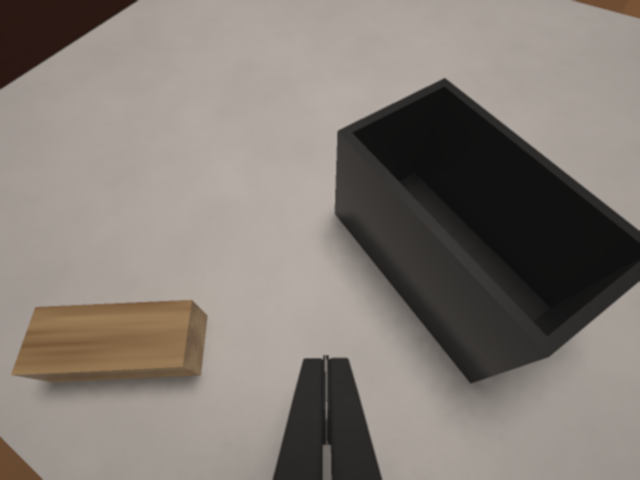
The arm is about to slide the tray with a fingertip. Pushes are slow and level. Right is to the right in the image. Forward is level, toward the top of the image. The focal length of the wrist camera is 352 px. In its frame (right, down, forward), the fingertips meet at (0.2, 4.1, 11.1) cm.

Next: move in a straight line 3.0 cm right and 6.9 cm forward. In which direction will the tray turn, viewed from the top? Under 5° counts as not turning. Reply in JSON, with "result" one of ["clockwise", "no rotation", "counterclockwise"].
{"result": "clockwise"}

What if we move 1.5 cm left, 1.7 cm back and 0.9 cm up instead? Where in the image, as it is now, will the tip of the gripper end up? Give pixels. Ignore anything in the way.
(269, 430)
